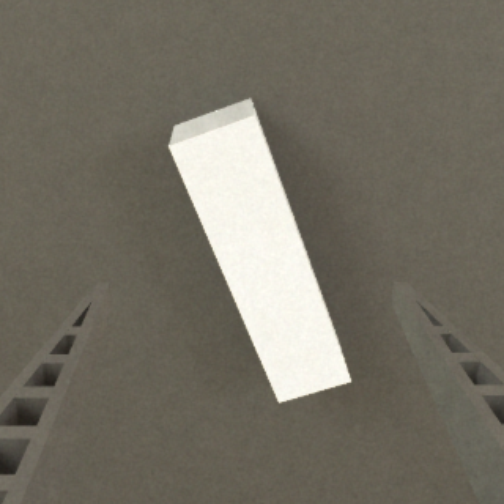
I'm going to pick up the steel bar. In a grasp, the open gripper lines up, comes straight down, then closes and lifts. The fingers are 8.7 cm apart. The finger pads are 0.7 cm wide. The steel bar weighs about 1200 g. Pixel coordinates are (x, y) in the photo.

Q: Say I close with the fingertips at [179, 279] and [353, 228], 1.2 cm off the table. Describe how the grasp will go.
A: It's held firmly, and lifts cleanly.
